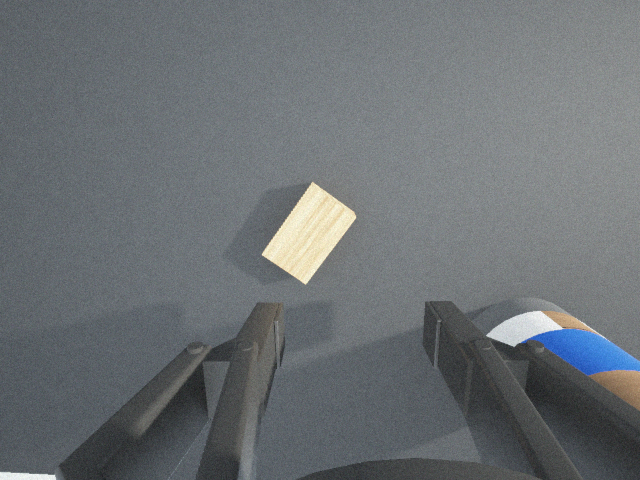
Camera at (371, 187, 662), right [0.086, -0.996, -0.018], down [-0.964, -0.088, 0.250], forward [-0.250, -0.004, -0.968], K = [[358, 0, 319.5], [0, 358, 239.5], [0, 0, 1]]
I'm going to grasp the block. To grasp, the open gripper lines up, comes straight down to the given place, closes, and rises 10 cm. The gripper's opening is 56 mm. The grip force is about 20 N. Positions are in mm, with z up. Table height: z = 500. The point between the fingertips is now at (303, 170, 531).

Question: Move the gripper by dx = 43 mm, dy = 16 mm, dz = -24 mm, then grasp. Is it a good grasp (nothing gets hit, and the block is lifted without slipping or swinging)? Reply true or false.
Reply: true
